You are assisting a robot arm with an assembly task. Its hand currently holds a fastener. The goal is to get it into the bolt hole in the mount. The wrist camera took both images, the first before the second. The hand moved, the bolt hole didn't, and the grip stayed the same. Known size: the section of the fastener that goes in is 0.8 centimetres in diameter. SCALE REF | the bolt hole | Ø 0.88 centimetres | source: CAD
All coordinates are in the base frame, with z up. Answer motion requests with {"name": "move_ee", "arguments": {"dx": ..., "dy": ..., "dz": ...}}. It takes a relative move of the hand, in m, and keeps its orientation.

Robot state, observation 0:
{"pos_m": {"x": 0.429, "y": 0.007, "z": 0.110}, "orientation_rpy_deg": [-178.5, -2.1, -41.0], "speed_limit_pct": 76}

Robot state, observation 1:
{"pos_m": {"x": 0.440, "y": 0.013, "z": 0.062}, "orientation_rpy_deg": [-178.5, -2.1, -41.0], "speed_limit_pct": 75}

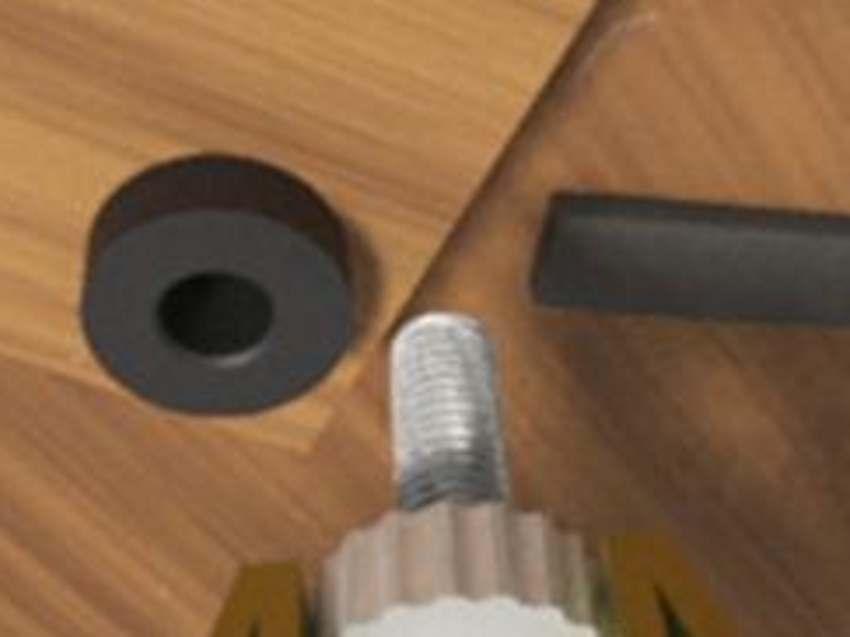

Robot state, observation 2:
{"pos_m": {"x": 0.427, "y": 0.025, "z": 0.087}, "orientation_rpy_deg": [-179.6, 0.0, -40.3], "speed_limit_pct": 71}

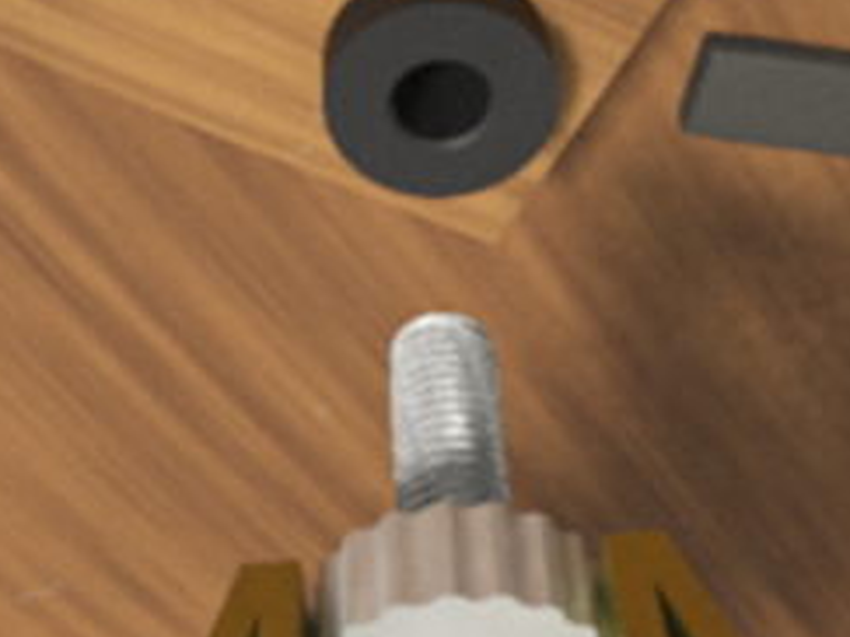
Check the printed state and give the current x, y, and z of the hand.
{"x": 0.427, "y": 0.025, "z": 0.087}
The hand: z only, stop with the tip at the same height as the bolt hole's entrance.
{"name": "move_ee", "arguments": {"dx": 0.000, "dy": 0.000, "dz": -0.029}}
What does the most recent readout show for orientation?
[-179.6, 0.0, -40.3]
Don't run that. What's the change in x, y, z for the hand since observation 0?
{"x": -0.002, "y": 0.018, "z": -0.023}
